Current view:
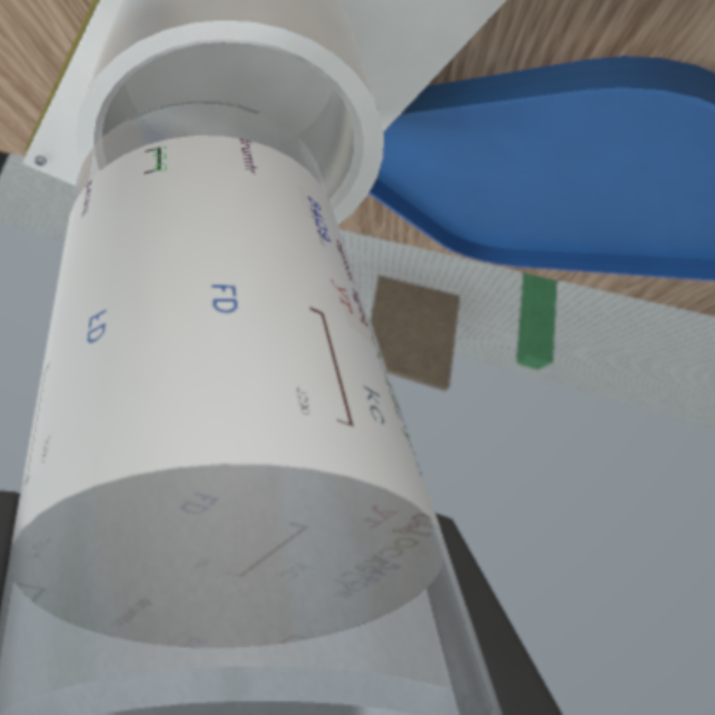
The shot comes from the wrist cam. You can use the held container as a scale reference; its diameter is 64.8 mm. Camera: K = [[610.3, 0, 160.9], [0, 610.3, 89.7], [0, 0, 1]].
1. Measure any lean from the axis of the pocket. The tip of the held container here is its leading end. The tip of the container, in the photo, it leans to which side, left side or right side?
left
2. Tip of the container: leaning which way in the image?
Left
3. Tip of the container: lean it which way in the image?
Right
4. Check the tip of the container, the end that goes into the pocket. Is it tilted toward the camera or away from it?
Away from it
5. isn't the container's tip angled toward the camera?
no
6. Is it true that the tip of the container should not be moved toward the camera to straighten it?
No
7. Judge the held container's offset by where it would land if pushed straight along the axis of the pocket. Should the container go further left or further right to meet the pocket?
right
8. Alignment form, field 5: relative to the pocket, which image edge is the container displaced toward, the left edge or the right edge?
Left edge
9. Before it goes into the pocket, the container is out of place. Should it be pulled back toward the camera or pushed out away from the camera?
Pulled back
